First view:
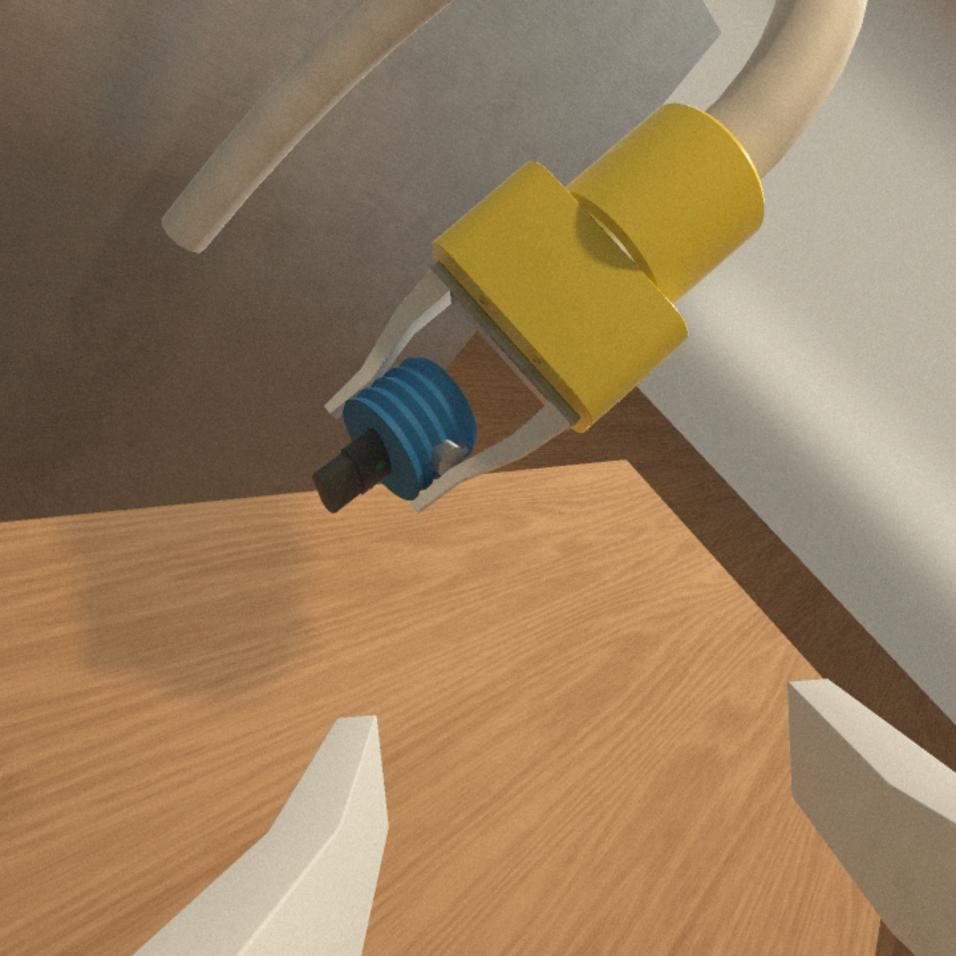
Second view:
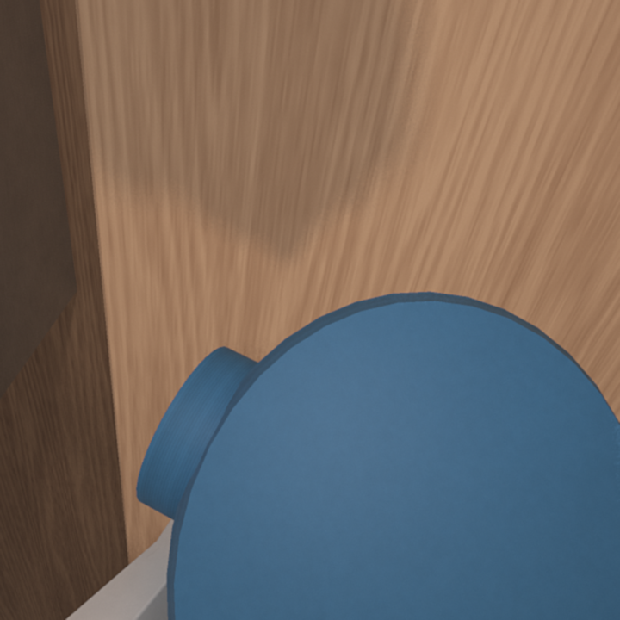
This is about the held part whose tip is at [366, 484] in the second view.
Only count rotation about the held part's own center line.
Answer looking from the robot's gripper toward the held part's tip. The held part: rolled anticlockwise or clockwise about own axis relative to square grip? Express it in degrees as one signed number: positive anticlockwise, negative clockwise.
-30
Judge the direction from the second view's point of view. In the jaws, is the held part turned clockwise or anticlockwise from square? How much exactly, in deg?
30 deg clockwise
